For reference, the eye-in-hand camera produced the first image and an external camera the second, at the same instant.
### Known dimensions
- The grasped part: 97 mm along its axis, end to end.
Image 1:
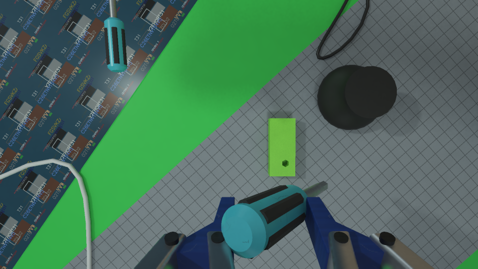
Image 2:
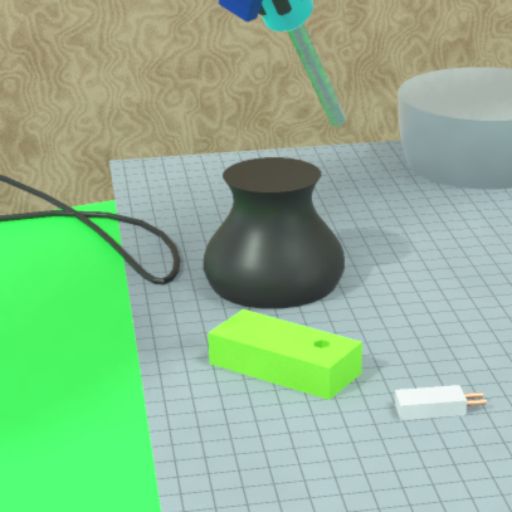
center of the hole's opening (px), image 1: [285, 163]
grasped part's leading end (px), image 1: [323, 185]
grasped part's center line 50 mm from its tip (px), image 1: [293, 202]
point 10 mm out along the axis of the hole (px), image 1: [287, 164]
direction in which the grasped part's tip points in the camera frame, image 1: [0.54, 0.01, 0.84]
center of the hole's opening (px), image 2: [321, 344]
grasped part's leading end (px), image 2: [338, 121]
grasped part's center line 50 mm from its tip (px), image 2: [290, 16]
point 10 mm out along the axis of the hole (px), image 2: [321, 320]
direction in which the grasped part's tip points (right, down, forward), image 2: [0.32, 0.53, 0.79]
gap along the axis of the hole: 83.8 mm
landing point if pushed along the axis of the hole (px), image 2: [338, 335]
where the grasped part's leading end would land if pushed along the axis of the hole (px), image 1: [294, 165]
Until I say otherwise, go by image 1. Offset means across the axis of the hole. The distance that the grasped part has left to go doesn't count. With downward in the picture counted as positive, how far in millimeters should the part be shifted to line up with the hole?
-2.0 mm
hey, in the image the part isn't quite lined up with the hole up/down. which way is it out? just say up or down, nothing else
down
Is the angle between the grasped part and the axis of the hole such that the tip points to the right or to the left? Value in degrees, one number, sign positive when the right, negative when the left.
33
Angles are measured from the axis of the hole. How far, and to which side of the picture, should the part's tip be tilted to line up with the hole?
33° to the left
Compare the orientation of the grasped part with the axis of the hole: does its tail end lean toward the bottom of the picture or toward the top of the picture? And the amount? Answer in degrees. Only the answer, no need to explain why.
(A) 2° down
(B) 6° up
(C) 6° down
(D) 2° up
D
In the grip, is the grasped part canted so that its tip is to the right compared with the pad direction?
yes
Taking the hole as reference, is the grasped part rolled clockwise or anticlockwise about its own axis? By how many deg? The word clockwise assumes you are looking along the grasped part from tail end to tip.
Unclear from this view: probably between 12° clockwise and 16° anticlockwise. I'd look again from closer, or from another side.
